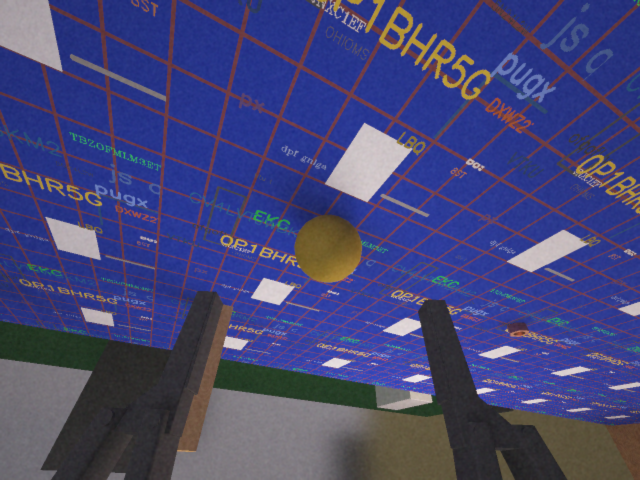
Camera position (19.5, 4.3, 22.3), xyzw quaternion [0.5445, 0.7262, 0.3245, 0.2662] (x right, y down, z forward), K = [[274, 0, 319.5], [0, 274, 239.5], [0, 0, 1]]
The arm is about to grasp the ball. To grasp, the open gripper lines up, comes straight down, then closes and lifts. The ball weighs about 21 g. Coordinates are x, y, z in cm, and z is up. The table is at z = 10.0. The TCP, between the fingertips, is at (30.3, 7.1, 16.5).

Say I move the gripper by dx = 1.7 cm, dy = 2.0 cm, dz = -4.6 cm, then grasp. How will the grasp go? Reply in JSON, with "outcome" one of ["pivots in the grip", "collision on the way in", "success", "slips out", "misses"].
{"outcome": "success"}

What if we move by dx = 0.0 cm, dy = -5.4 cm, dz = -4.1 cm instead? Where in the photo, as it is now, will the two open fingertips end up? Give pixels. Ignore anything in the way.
(132, 208) and (308, 214)

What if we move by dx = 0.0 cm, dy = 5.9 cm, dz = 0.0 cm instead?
(344, 316) and (529, 324)
